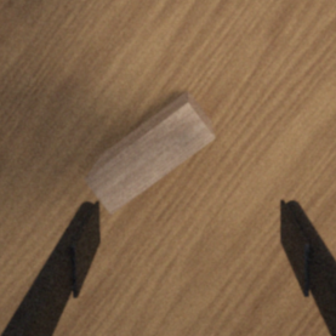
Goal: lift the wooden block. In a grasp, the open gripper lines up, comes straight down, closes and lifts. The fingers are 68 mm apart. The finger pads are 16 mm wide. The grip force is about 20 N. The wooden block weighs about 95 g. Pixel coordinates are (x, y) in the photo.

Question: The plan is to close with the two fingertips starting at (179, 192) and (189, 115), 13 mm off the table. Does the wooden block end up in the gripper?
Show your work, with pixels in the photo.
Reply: Way in: a finger hits the wooden block at (178, 124).
Answer: No
